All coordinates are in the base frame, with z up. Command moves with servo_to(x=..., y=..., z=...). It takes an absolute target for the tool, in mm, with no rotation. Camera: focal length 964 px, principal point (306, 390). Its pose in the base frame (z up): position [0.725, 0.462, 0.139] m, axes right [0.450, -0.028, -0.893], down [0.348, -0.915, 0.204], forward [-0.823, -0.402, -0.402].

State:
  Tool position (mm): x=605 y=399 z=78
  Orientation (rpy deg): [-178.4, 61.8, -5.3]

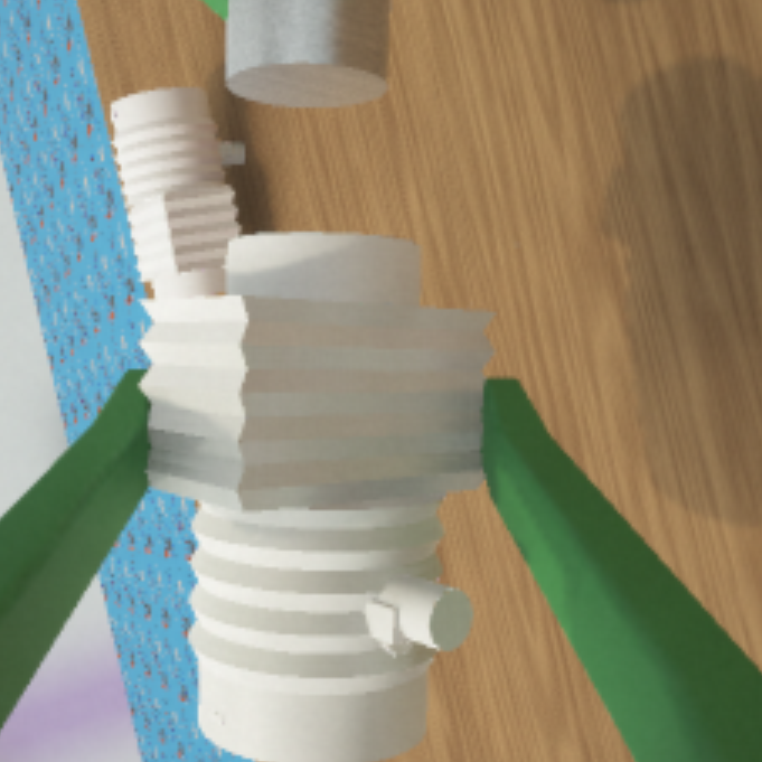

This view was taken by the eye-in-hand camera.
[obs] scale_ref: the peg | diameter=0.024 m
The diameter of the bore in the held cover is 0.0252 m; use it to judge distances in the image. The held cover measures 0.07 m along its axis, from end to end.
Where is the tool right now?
x=605 y=399 z=78

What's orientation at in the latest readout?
[-178.4, 61.8, -5.3]
